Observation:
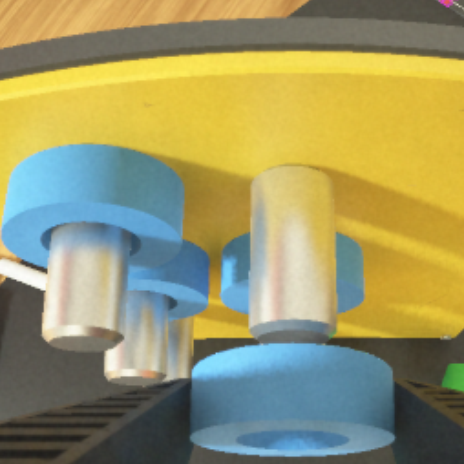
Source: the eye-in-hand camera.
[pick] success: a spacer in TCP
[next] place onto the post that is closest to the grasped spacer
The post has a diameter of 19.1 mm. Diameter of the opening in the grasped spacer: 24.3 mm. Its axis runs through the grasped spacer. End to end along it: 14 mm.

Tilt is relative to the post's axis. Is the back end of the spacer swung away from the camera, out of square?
No

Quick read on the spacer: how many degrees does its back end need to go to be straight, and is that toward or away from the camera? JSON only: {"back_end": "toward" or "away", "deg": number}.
{"back_end": "away", "deg": 5}
